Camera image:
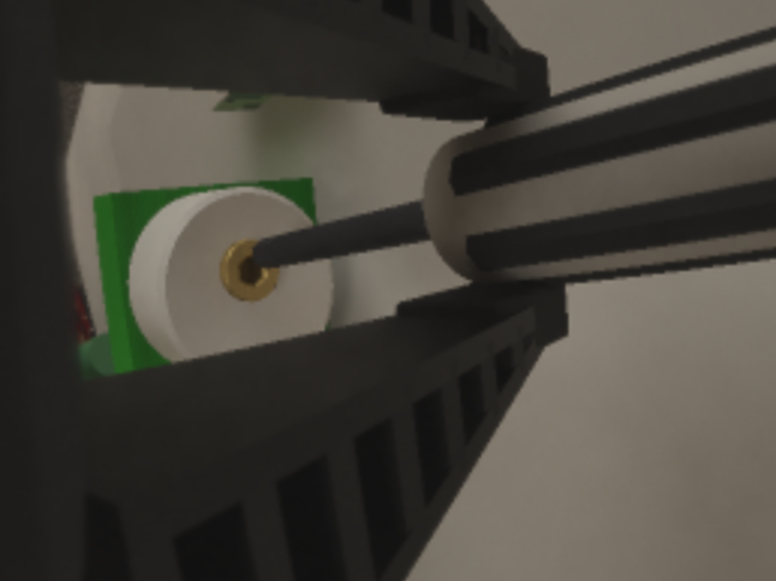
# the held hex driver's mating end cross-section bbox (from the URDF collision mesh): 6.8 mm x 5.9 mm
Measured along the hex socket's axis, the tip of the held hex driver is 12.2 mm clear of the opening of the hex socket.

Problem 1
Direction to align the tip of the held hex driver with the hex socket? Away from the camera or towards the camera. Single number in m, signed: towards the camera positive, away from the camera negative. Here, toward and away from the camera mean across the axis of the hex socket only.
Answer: -0.0033

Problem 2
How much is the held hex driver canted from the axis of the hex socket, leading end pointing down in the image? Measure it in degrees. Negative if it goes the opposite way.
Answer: 5.7

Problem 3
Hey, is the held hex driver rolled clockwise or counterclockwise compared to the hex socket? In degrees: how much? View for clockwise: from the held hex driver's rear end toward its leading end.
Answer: Unclear from this view: somewhere between 5.0° clockwise and 23.0° counterclockwise. I'd look again from closer, or from another side.

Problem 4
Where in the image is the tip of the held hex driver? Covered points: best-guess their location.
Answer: [263, 254]

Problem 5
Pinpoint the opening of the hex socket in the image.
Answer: [252, 270]

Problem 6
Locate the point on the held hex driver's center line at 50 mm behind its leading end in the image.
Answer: [397, 226]

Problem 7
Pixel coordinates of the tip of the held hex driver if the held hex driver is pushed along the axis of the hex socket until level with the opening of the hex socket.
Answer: [240, 253]

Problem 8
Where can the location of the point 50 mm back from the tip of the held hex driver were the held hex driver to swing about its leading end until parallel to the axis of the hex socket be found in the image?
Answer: [396, 255]
